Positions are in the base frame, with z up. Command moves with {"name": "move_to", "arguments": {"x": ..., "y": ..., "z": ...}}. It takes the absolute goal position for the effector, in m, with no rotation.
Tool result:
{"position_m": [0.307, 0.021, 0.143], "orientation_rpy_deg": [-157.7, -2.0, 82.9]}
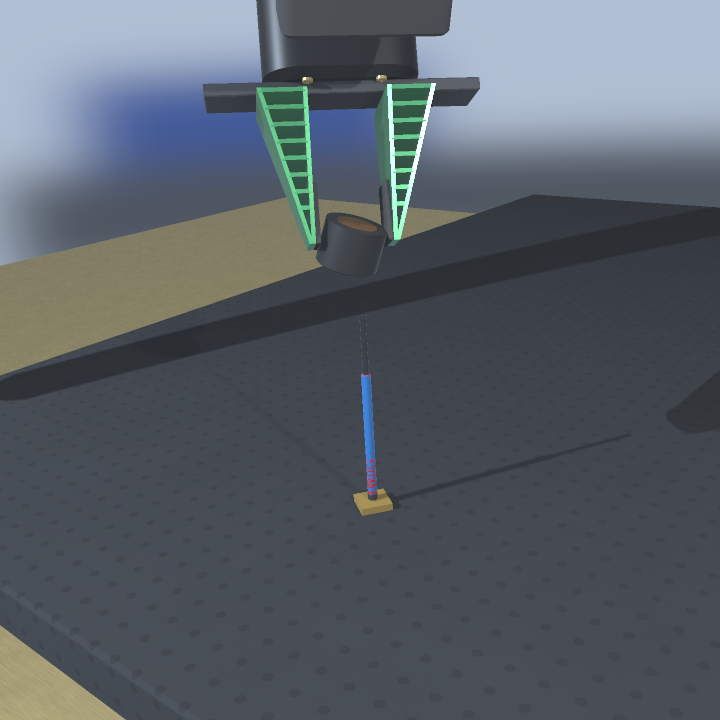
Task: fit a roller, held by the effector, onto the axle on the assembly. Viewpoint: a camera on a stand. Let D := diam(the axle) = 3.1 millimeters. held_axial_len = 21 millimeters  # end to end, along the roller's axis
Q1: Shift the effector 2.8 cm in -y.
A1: {"name": "move_to", "arguments": {"x": 0.307, "y": -0.007, "z": 0.143}}
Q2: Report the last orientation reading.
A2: [-157.7, -2.0, 82.9]
